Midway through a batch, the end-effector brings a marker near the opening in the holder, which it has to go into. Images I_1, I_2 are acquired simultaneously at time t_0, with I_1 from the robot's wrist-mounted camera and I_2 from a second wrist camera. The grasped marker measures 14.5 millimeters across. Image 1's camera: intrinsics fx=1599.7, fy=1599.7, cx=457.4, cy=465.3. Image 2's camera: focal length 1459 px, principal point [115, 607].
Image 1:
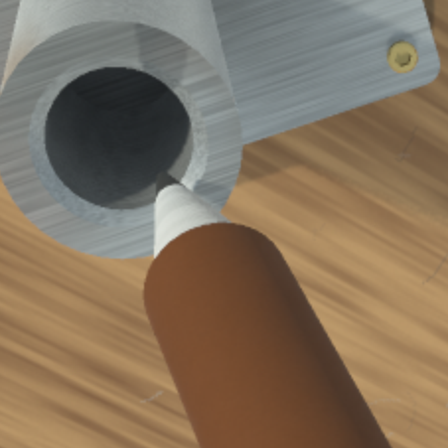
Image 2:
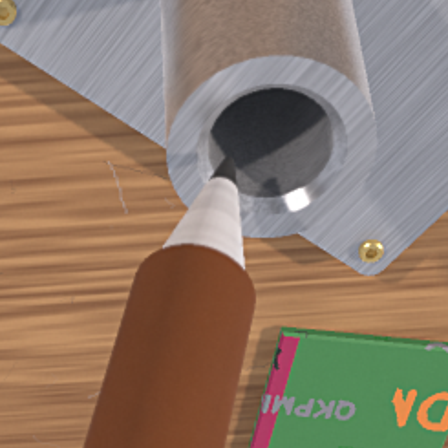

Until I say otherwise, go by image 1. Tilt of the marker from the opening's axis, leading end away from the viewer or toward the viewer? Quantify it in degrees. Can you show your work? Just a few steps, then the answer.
Leading end at [163, 177]
50 mm back along its center line: [278, 416]
If it were straight, that would be at [179, 366]
The difference has a component of 59.9 px away from the viewer
At about 10.62 px/mm, that's 59.9 / 10.62 = 5.6 mm
Its rear end leans asin(5.6 / 50) = 6° that way, so its leading end points toward the viewer
=> 6° toward
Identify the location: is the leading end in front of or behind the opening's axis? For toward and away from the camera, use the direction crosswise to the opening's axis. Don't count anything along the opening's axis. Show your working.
Image 1: leading end at [163, 177], opening at [119, 143]
Image 2: leading end at [228, 161], opening at [271, 151]
Let g be the gap along the axis, d the offset away from image 1's camera, and s the offset to the right in image 1
s ≈ 4.5 mm
In image 1 it looks 3.5 mm out along the axis: 0.29 g + 0.96 d - 0.04 s = 3.5
In image 2 it looks 0.3 mm out along the axis: 0.57 g - 0.74 d + 0.36 s = 0.3
Solving: g = 1.9 mm, d = 3.3 mm
=> behind
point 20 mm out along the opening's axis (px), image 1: [120, 203]
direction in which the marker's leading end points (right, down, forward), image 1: [-0.34, -0.55, 0.76]
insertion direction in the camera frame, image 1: [-0.19, -0.47, 0.86]
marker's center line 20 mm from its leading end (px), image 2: [203, 259]
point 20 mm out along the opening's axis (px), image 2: [282, 250]
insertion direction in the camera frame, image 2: [0.00, -0.78, 0.62]
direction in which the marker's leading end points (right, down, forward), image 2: [0.20, -0.77, 0.61]
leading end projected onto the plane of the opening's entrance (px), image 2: [227, 151]
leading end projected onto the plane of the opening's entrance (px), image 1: [162, 172]
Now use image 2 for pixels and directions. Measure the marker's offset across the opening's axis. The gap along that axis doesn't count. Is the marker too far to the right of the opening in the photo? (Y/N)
N
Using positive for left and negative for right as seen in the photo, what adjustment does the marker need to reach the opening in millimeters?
-5.5 mm
